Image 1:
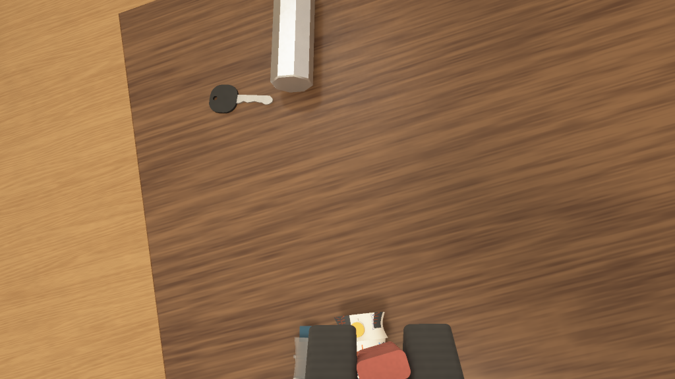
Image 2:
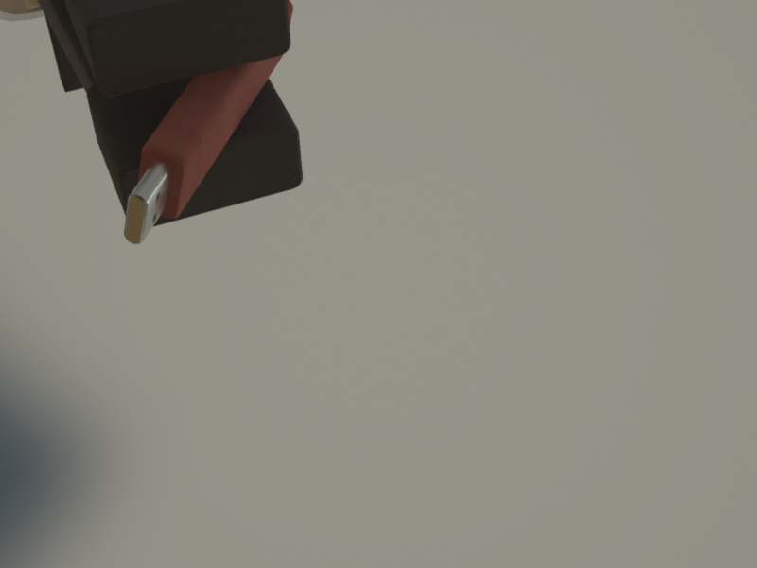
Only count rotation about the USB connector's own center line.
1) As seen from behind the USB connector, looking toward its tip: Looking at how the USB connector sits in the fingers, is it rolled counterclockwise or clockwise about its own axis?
counterclockwise
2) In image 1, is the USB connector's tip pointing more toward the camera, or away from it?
away
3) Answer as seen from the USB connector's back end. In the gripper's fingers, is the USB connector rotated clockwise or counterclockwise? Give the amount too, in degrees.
counterclockwise, 15 deg
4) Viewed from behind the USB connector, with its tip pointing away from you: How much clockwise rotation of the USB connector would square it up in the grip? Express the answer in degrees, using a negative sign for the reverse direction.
15
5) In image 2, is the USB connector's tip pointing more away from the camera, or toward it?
toward
